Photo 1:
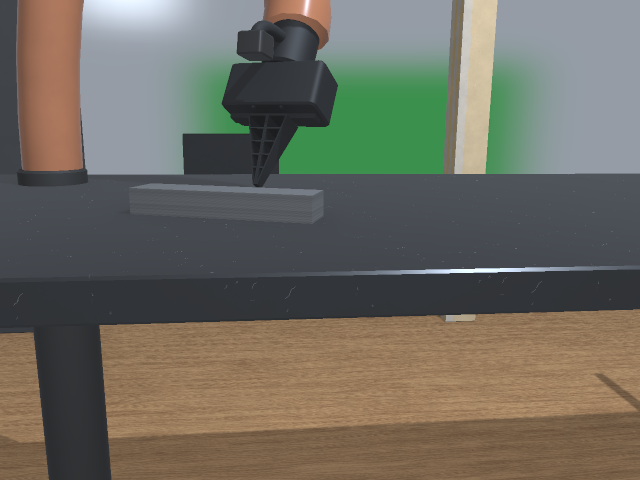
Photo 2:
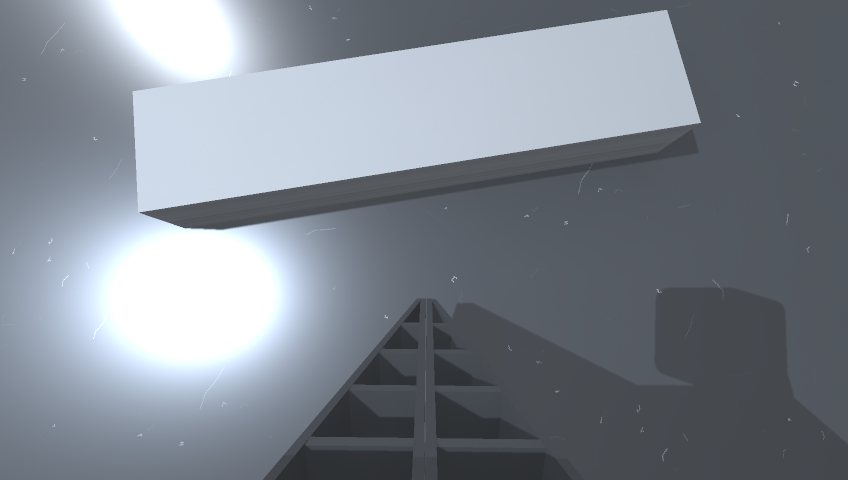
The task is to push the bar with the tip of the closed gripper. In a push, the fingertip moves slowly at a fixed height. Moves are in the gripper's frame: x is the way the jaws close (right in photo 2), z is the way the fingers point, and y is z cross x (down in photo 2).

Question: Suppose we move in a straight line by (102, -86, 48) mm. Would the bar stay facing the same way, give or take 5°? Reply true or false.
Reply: false
